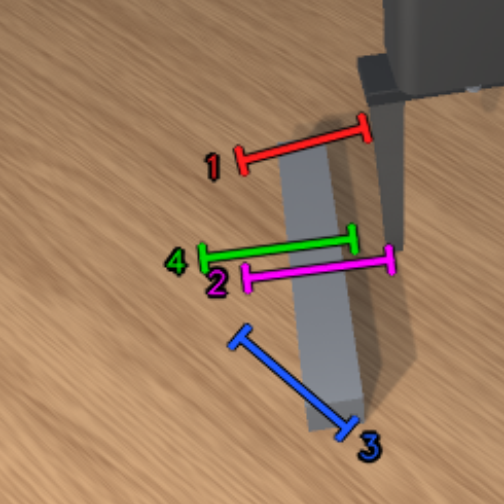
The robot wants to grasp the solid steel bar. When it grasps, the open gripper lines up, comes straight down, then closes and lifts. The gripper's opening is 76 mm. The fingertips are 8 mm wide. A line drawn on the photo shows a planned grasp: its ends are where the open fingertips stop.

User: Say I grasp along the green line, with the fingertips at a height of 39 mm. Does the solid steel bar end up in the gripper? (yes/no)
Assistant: no
